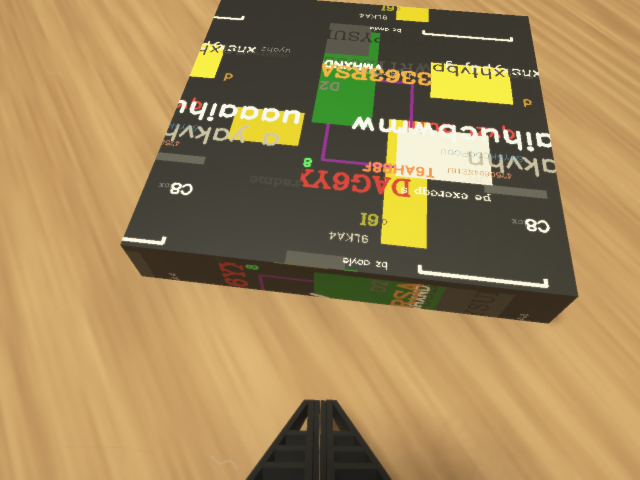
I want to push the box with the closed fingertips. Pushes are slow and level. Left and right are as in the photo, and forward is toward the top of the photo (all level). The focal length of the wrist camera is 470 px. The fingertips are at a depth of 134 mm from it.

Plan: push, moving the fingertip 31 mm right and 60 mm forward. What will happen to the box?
It slides, and turns counterclockwise by about 10° (seen from above).

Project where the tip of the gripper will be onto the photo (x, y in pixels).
(408, 230)

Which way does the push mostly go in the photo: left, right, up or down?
up

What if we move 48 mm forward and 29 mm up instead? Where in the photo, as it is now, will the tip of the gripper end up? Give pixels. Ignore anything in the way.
(320, 209)

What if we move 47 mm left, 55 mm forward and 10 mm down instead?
(191, 255)

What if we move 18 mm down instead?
(320, 418)

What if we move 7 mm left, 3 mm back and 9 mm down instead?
(295, 423)
